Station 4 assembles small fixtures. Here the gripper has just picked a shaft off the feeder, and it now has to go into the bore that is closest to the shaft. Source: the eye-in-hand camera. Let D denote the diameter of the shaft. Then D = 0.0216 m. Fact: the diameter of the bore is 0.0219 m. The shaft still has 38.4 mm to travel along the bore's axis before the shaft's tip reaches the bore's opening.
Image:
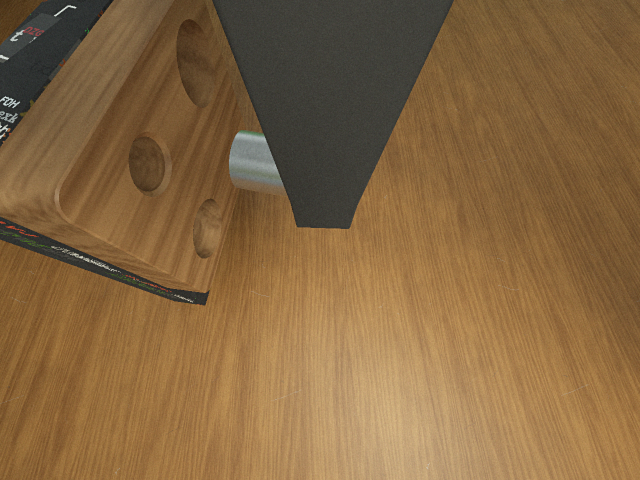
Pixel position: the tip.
(241, 159)
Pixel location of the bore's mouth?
(152, 165)
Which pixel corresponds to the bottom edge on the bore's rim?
(153, 192)
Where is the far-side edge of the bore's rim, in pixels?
(169, 166)
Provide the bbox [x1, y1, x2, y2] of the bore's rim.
[132, 137, 169, 192]
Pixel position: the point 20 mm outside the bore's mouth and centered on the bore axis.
(199, 169)
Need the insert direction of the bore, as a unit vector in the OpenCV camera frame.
[-0.99, -0.11, 0.08]
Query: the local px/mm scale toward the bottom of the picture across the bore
2.5
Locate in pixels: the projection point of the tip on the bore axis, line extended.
(244, 174)
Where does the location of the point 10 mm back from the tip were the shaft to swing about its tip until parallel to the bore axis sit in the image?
(267, 162)
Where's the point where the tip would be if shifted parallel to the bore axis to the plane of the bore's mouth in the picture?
(146, 150)
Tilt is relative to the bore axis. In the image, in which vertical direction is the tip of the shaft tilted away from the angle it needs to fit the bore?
Up
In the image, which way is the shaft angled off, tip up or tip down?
Tip up
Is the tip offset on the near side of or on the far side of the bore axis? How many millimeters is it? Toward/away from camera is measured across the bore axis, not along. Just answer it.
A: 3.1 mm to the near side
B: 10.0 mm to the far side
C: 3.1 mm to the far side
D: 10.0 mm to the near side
A
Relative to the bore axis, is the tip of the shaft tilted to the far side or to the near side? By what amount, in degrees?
3° to the far side
